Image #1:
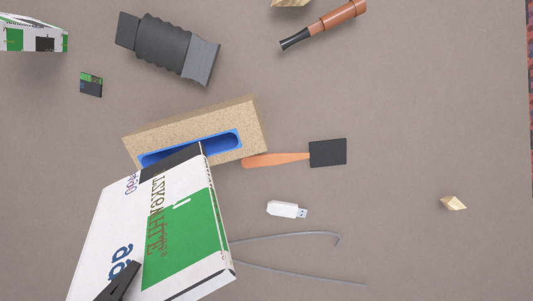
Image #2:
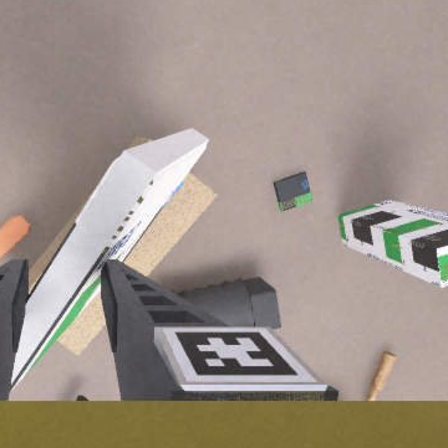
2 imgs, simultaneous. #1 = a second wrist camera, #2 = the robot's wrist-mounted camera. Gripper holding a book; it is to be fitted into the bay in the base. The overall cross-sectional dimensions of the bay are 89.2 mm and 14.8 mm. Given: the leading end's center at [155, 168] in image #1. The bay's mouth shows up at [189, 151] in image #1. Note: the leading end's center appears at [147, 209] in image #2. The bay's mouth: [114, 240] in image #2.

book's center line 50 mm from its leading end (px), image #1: [153, 211]
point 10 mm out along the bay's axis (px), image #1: [185, 156]
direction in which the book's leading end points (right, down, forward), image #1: [-0.32, -0.51, 0.80]
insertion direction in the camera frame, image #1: [0.00, -0.36, 0.93]
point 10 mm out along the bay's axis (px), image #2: [116, 244]
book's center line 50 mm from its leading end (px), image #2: [119, 233]
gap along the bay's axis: 17.2 mm
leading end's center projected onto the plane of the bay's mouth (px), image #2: [142, 203]
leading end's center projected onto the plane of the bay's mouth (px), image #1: [164, 160]

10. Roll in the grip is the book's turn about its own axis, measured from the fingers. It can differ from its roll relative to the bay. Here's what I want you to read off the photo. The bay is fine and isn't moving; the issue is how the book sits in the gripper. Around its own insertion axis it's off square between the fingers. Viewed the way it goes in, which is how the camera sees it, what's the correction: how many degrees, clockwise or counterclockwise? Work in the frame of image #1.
32 degrees counterclockwise

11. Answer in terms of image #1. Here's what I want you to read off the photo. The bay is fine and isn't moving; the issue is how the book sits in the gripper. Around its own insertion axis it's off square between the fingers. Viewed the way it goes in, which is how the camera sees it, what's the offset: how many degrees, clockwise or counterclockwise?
32 degrees clockwise

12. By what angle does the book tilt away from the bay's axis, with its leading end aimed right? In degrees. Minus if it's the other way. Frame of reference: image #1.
-19

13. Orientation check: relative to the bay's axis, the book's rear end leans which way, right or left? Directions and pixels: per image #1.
right

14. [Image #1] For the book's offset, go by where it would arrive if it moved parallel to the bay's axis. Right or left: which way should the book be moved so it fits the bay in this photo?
right

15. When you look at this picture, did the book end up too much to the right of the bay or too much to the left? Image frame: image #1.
left

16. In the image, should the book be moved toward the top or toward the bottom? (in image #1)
Top

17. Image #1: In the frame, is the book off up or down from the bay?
down

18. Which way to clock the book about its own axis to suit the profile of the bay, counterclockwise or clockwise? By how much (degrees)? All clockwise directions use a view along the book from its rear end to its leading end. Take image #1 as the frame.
clockwise, 6°

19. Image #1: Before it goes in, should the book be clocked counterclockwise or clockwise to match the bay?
clockwise

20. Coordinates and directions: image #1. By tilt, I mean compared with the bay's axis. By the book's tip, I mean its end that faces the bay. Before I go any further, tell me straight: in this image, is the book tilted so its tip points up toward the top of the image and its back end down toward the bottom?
Yes

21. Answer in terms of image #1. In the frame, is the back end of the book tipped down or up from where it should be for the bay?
down
